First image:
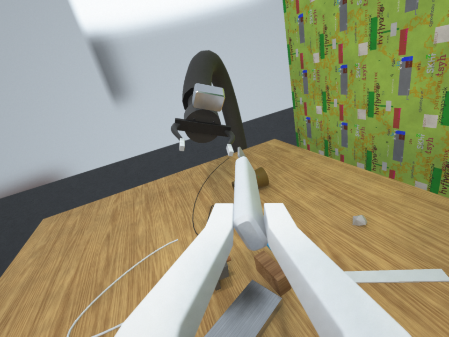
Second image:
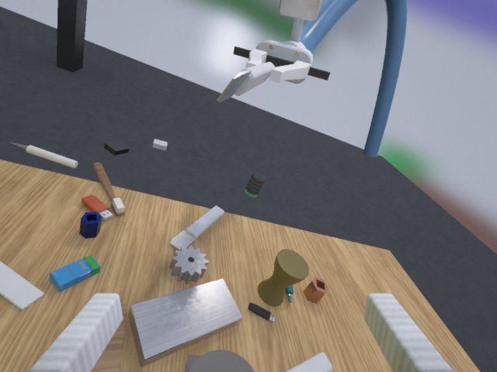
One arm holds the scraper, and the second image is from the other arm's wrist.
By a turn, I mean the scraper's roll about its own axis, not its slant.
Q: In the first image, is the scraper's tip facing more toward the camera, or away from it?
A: away

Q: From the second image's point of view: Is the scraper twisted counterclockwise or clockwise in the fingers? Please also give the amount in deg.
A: 28° clockwise

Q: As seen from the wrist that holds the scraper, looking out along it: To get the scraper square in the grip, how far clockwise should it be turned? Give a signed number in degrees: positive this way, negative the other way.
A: +28
